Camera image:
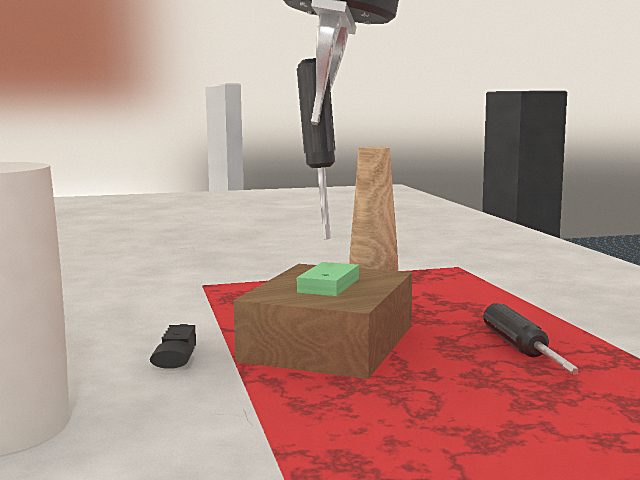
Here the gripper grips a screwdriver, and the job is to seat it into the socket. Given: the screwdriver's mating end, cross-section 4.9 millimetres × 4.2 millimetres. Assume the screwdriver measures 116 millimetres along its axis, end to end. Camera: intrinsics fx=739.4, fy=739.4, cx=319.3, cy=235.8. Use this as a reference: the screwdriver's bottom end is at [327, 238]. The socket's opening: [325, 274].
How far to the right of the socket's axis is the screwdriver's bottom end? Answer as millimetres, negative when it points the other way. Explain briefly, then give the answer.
Tip at [327, 238], socket at [325, 274]
Gap along the axis ≈ 24.3 mm
Pushed straight in, it lands at [327, 274]
Its miss has a component of 1.6 px right
Scale that way ≈ 1.51 px/mm
Offset = 1.6 / 1.51 = 1.1 mm
Answer: 1.1
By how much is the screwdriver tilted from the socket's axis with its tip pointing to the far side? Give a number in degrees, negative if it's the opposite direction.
-3
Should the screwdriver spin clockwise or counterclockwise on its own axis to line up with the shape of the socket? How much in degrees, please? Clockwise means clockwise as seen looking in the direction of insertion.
Can't tell exactly from this view: probably between 57 deg clockwise and 5 deg counterclockwise. A closer look or another angle would help.
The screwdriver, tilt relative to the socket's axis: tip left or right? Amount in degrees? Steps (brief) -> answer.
Tip at [327, 238]
50 mm back along its center line: [320, 162]
If it were straight, that would be at [326, 162]
The difference has a component of 6.0 px left
At about 1.55 px/mm, that's 6.0 / 1.55 = 3.9 mm
Its top leans asin(3.9 / 50) = 4° that way, so its tip points right
Answer: Right, 4 deg
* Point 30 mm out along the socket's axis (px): [325, 230]
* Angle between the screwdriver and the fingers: 15 deg
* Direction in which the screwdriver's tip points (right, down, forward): [0.09, 0.99, 0.13]
